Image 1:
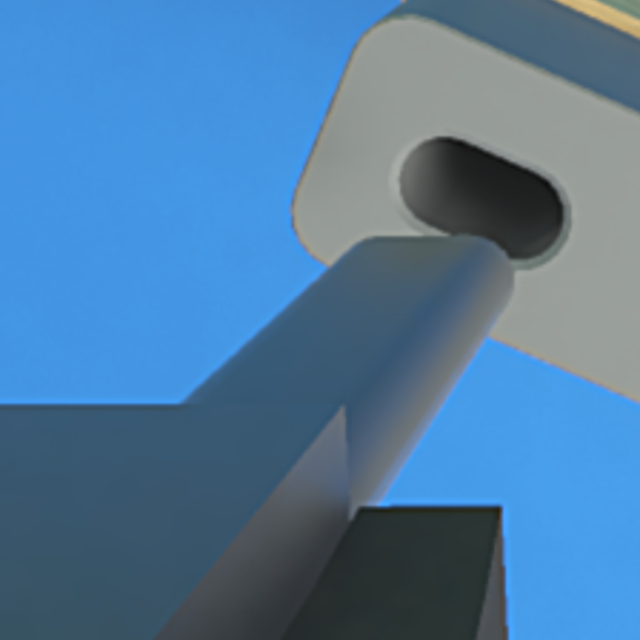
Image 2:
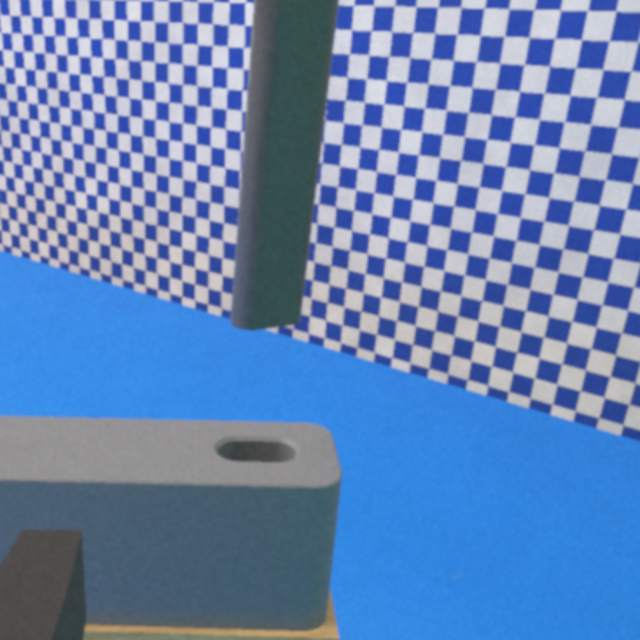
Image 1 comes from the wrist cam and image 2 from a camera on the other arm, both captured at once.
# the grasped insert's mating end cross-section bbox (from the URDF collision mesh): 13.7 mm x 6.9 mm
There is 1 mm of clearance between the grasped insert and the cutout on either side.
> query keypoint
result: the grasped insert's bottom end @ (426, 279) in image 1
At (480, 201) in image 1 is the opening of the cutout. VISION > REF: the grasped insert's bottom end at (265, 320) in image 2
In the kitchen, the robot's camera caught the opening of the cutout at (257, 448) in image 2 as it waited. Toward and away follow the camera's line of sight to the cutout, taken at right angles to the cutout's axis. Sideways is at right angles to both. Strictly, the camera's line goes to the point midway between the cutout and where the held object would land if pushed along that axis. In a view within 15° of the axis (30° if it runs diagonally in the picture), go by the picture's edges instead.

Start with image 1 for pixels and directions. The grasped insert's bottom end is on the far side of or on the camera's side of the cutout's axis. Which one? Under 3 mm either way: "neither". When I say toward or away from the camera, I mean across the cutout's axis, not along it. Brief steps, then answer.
Image 1: tip at (426, 279), cutout at (480, 201)
Image 2: tip at (265, 320), cutout at (257, 448)
Let g be the gap along the axis, d the offset away from image 1's camera, and s the offset to the right in image 1
s ≈ -0.4 mm
In image 1 it looks 7.3 mm out along the axis: 0.28 g + 0.96 d = 7.3
In image 2 it looks 23.5 mm out along the axis: 0.87 g + 0.5 d + 0.04 s = 23.5
Solving: g = 27.2 mm, d = -0.3 mm
So: neither

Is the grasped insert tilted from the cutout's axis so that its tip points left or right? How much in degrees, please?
2° right

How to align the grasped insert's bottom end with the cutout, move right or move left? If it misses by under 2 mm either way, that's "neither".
neither

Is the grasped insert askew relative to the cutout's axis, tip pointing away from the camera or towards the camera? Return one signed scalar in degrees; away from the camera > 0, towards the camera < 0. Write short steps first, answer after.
If it were straight, the grasped insert would be seen about 19° from end-on
It's seen about 17° from end-on
Its rear end leans 19 - 17 = 2° towards the camera, so its tip points away from the camera
So: 2

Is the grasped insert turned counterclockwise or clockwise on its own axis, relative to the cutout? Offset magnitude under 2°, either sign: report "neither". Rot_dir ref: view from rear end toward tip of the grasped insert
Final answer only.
counterclockwise

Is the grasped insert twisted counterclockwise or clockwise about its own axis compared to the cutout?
counterclockwise
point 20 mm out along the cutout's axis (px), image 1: (443, 260)
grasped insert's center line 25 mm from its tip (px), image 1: (351, 366)
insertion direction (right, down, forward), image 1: [0.04, -0.26, 0.97]
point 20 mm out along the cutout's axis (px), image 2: (261, 356)
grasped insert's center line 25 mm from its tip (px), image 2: (278, 183)
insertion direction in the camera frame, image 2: [0.00, 0.89, 0.46]
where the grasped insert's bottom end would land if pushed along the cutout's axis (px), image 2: (258, 450)
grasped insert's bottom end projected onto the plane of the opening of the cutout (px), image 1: (479, 194)

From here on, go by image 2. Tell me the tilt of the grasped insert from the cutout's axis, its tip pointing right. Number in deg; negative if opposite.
-2
